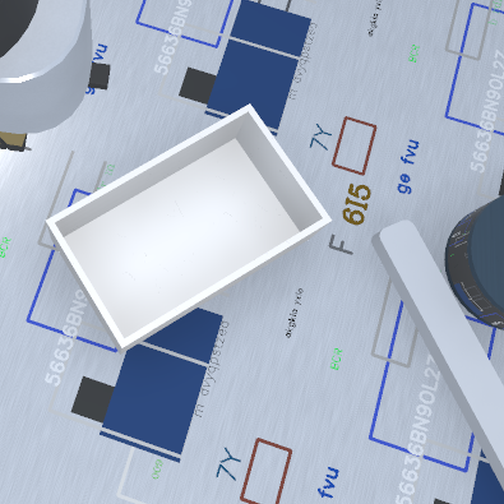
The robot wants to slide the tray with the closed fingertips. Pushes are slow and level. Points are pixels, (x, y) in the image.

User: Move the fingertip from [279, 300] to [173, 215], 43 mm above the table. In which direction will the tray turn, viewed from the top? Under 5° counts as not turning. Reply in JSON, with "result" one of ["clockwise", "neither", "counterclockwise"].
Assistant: {"result": "neither"}
